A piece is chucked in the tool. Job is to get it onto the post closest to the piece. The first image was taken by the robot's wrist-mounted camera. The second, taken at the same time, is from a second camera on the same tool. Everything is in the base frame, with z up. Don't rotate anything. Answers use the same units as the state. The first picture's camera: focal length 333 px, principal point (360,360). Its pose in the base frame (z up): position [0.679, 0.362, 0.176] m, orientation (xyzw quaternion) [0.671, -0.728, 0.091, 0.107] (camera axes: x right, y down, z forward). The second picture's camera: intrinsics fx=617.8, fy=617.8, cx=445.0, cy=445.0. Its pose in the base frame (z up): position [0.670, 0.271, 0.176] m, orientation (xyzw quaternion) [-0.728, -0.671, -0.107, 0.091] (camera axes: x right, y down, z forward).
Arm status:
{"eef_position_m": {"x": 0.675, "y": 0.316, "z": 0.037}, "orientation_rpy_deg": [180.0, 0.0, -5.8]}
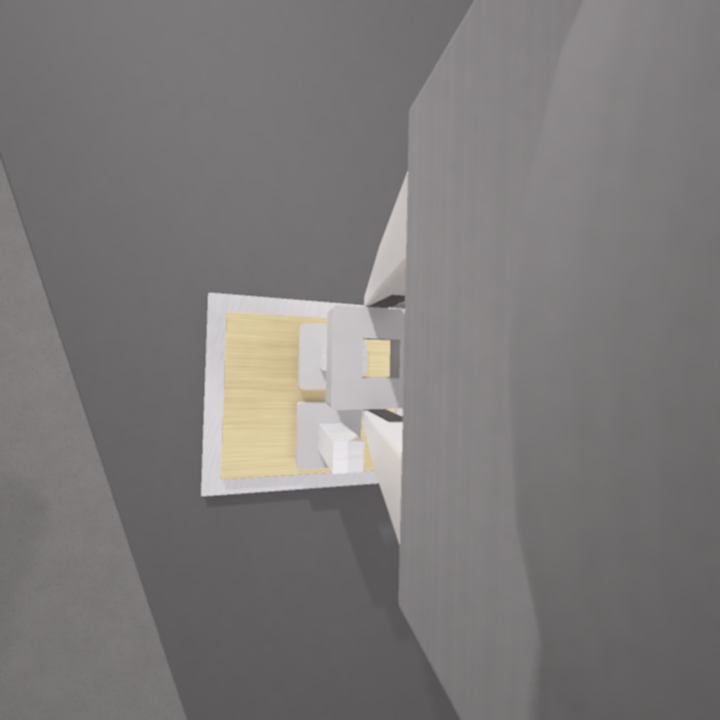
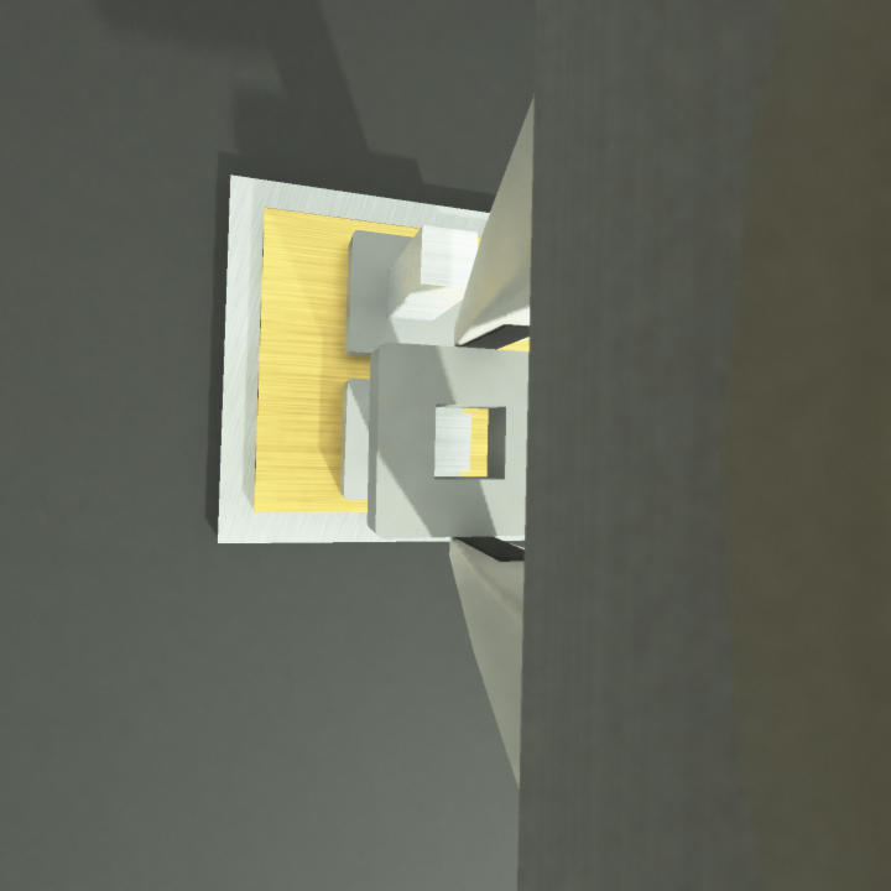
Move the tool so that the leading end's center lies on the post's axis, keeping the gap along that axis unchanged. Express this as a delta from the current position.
{"x": 0.000, "y": 0.004, "z": 0.000}
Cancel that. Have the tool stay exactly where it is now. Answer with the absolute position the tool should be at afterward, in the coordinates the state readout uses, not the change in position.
{"x": 0.675, "y": 0.316, "z": 0.037}
